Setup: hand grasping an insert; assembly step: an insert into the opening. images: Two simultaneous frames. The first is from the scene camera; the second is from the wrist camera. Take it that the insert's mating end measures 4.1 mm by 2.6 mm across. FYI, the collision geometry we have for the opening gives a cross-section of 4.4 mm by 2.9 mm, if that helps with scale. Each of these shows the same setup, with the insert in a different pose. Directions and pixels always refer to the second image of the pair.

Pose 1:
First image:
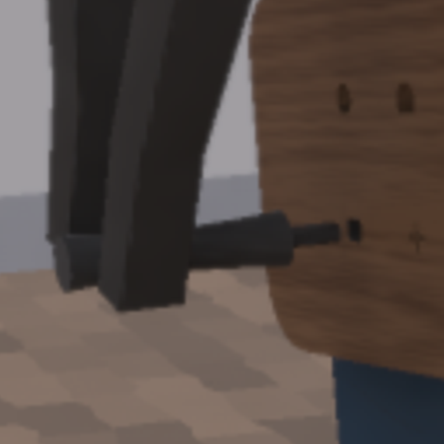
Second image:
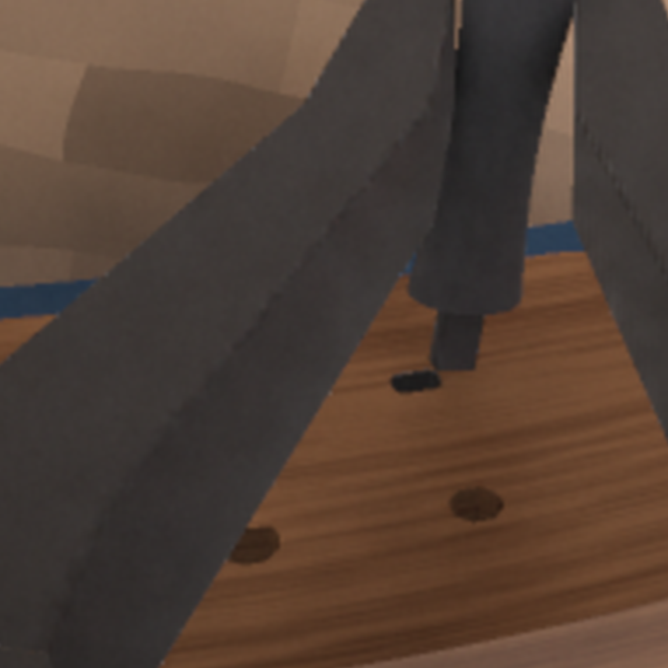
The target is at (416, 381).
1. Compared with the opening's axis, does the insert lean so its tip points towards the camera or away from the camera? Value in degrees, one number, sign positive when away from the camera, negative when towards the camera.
-3
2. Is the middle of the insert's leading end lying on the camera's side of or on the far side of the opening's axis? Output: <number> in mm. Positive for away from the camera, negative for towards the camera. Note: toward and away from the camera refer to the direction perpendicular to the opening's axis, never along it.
1.2

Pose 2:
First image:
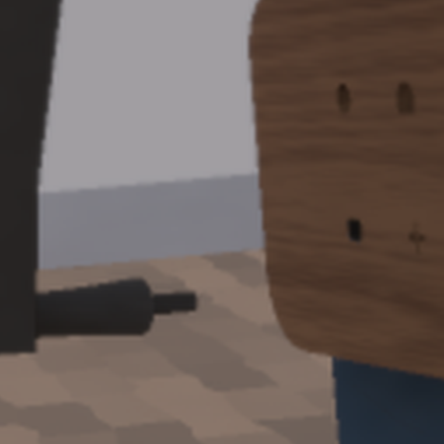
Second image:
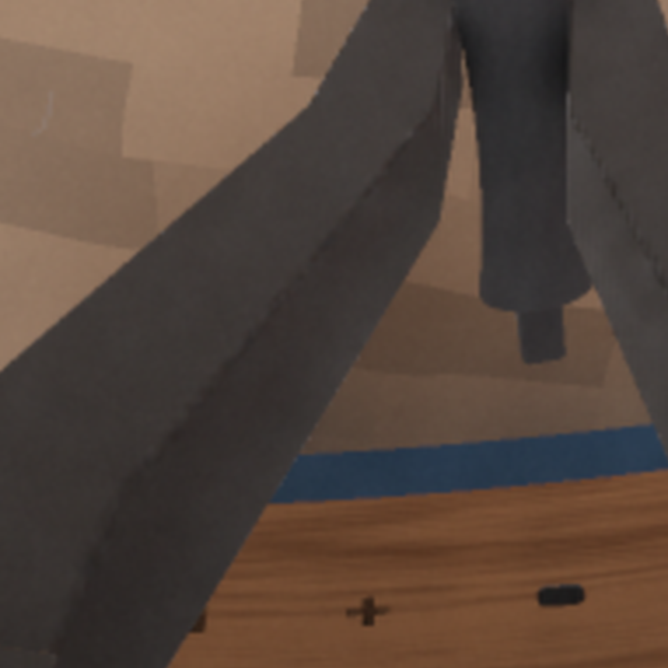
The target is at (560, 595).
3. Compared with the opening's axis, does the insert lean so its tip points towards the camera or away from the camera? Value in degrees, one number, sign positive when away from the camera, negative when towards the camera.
2
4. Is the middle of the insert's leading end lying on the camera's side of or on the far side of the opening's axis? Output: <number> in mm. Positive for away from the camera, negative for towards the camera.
6.9

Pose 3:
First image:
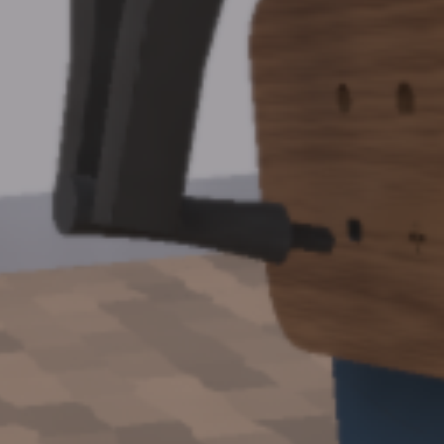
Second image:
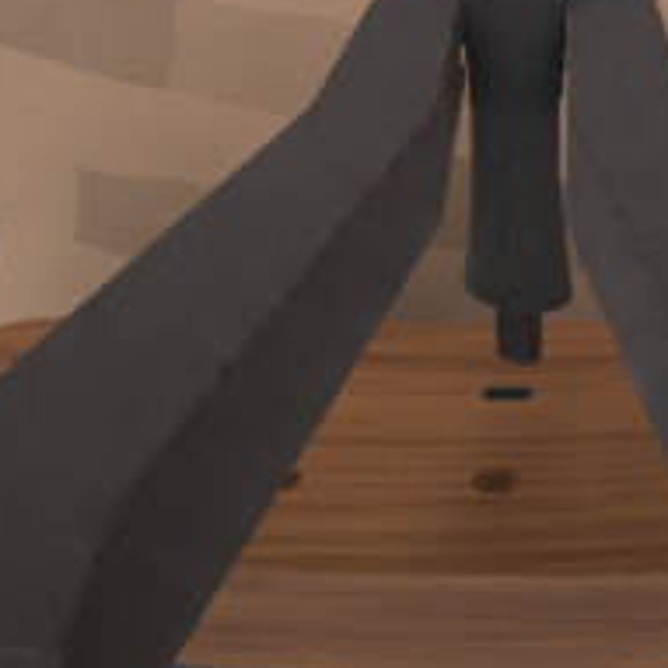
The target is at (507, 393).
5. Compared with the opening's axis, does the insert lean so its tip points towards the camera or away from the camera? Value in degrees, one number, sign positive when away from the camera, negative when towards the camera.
14
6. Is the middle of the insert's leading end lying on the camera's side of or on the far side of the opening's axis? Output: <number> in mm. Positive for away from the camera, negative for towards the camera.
1.0

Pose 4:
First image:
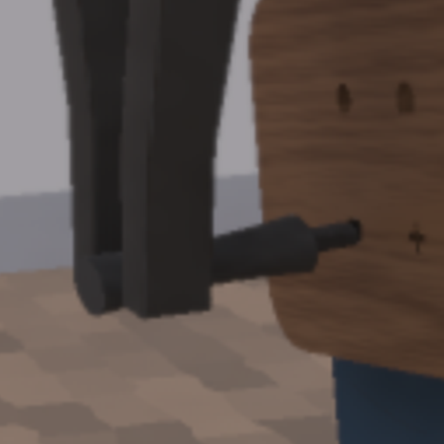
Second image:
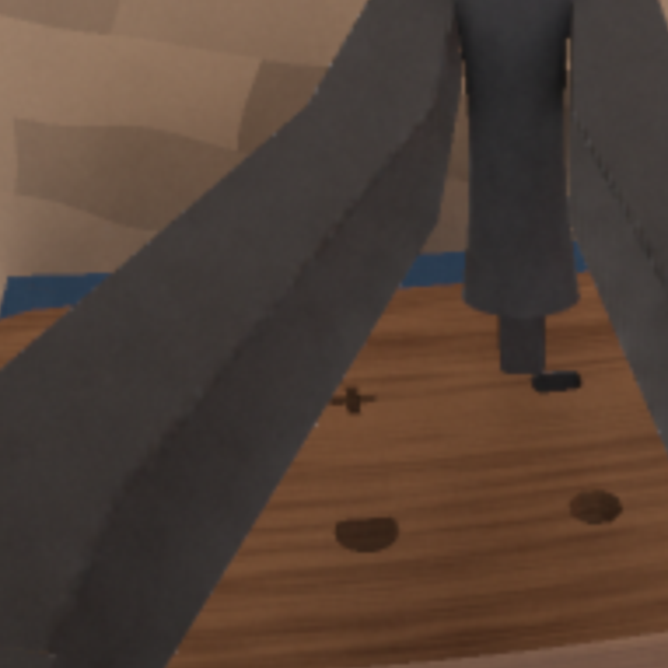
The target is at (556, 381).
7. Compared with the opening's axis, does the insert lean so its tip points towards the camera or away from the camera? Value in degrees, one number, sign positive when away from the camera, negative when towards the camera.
-4
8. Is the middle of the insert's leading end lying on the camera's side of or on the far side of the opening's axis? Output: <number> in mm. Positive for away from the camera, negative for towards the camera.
-0.5
